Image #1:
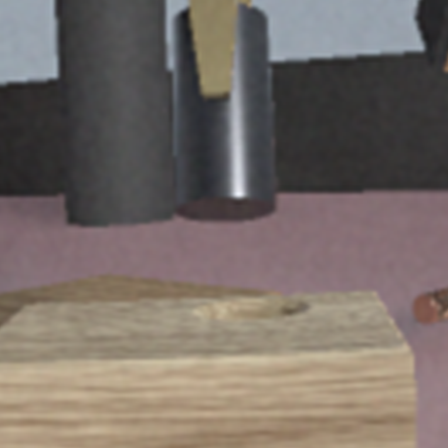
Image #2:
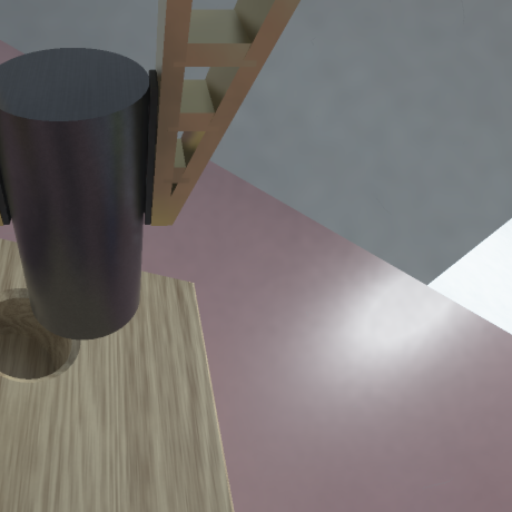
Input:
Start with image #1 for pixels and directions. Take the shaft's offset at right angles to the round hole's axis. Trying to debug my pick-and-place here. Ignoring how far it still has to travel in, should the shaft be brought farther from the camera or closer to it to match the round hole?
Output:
Farther
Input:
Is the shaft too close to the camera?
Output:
Yes.
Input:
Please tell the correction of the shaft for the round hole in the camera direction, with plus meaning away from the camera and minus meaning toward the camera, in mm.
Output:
+8 mm
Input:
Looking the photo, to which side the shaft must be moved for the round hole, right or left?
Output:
Right
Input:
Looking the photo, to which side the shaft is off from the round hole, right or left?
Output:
Left
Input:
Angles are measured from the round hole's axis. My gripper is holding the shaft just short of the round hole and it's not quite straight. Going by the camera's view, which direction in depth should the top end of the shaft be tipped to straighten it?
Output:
Toward the camera
